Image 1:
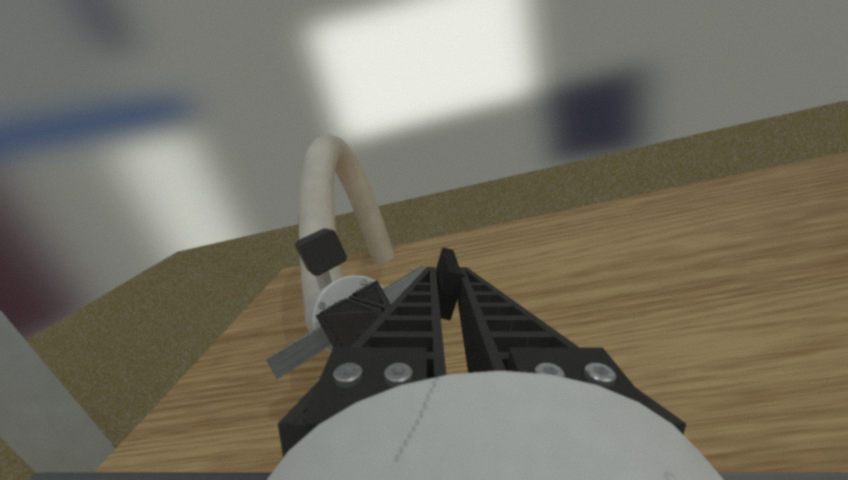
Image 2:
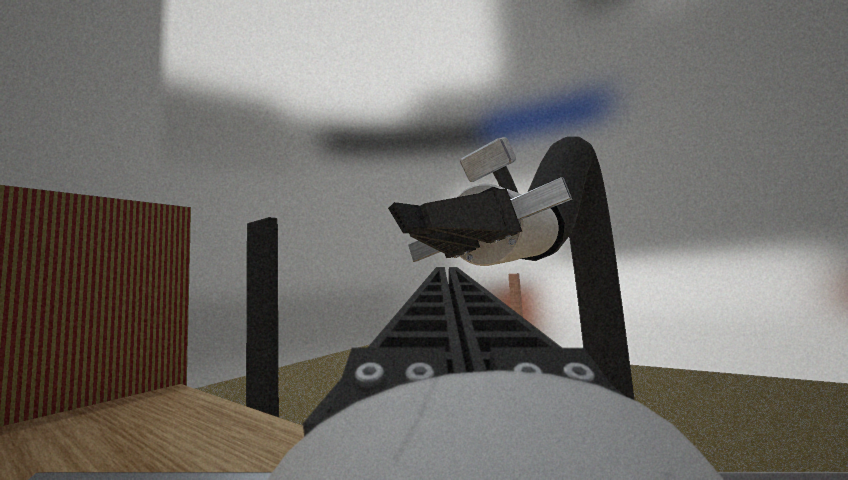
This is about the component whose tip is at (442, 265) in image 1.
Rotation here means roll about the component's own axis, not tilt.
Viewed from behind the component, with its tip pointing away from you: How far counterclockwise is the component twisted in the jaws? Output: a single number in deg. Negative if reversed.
-15

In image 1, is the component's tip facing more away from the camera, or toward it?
Away

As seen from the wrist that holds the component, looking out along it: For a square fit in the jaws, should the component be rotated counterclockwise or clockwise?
Counterclockwise

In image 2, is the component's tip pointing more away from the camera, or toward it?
Toward

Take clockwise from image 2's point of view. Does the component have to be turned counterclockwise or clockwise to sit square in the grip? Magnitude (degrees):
15° clockwise
